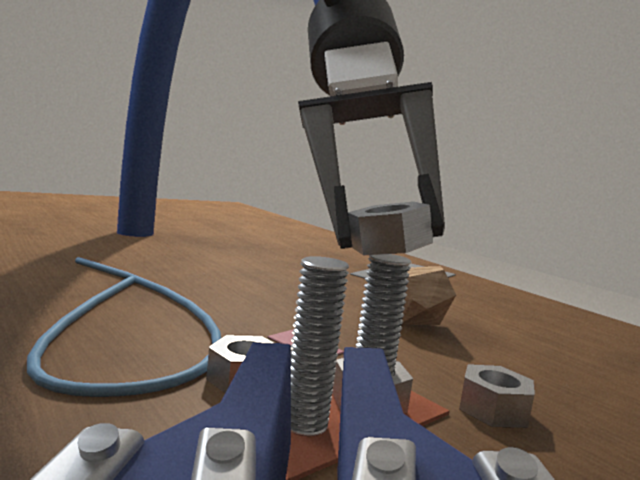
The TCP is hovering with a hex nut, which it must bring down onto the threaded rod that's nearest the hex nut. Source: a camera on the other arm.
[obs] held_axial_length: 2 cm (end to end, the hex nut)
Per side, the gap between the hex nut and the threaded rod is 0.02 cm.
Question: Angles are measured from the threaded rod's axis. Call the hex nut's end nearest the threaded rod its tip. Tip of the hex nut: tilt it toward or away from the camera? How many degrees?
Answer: Toward, 4°
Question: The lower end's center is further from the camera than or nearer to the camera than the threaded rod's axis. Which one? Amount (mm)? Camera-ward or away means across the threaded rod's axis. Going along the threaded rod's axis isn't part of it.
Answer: Unclear from this view: somewhere between 12 mm nearer and 2 mm further. I'd look again from closer, or from another side.
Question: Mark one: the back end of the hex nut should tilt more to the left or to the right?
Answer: right
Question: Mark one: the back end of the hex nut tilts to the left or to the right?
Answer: left
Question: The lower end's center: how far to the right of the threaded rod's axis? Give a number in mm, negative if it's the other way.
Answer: 0
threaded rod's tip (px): (390, 257)
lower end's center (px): (391, 246)
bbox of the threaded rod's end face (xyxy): [370, 252, 410, 262]
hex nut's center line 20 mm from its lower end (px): (387, 209)
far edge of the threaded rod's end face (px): (390, 254)
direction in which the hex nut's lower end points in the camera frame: [0.14, 0.97, 0.19]
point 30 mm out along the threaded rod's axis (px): (398, 202)
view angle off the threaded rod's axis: 80 degrees
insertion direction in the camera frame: [-0.12, 0.98, 0.16]
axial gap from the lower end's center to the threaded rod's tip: 6 mm
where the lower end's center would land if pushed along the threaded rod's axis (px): (390, 257)
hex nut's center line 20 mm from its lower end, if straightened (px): (397, 209)
